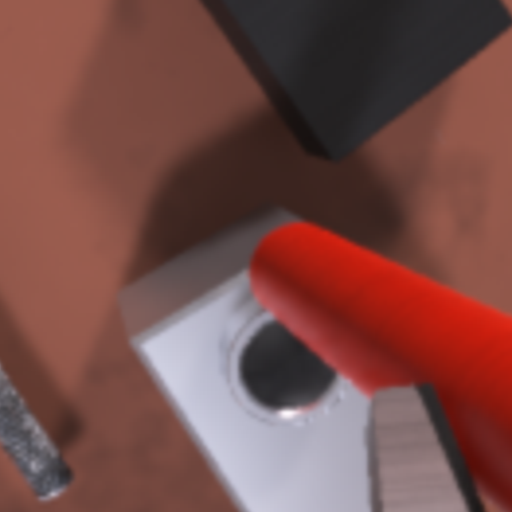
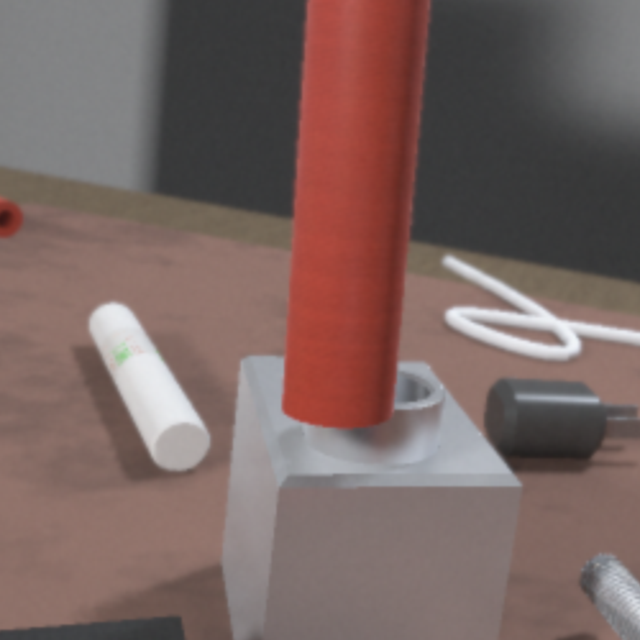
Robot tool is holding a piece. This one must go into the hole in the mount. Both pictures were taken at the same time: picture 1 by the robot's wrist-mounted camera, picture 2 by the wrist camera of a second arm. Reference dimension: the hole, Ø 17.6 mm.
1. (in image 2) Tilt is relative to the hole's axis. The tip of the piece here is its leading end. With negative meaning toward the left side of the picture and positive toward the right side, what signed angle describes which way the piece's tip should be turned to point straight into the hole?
-2°
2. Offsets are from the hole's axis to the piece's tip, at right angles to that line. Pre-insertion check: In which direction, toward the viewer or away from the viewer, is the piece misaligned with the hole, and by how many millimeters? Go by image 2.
Toward the viewer, 16.2 mm
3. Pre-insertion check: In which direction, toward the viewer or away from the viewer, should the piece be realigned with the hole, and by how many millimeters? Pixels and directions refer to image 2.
Away from the viewer, 16.2 mm
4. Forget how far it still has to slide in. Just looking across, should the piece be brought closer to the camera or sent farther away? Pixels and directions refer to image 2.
farther away
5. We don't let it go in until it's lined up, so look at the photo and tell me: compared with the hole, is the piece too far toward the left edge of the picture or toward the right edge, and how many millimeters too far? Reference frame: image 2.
Toward the left edge, 5.8 mm
